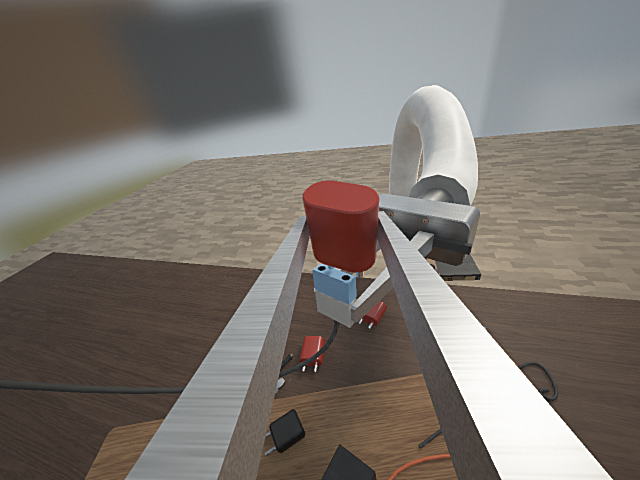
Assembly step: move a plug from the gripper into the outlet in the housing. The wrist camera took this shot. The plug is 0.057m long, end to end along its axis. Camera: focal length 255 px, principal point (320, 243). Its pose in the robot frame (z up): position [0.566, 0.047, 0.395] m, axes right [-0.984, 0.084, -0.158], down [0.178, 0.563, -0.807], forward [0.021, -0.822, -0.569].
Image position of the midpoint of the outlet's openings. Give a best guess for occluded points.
(333, 272)

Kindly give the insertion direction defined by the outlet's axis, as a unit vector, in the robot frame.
[0.08, 0.09, -0.99]

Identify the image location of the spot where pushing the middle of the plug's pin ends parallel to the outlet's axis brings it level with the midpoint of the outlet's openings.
(345, 273)

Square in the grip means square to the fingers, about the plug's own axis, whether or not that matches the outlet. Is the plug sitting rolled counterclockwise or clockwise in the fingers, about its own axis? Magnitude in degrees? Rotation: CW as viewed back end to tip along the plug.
25 degrees clockwise

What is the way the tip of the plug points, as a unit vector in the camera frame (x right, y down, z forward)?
[0.12, 0.71, 0.69]

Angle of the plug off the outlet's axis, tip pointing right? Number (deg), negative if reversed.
1

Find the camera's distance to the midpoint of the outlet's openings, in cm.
16.3 cm

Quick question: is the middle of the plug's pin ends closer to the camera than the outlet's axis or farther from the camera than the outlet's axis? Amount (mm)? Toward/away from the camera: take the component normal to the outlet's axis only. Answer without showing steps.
1 mm closer

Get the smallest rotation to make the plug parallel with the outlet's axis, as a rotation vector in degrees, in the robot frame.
[15, -3, 1]

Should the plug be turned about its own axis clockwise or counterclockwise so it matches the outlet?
Clockwise

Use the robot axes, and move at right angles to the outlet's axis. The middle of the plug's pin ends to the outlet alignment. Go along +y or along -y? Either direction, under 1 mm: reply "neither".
-y

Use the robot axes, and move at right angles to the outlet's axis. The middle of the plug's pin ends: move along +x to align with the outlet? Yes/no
Yes

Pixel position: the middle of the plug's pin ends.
(345, 271)

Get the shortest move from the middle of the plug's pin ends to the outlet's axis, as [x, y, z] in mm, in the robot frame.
[7.3, -2.0, 0.4]

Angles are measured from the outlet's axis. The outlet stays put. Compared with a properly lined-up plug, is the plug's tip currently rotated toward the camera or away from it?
The tip is rotated 15° away from the camera.

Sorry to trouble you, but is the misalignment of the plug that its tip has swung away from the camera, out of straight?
Yes

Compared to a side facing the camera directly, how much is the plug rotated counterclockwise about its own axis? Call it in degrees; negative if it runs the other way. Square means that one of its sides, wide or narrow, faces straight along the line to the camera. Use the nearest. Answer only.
-26

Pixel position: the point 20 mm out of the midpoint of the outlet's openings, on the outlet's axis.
(331, 245)
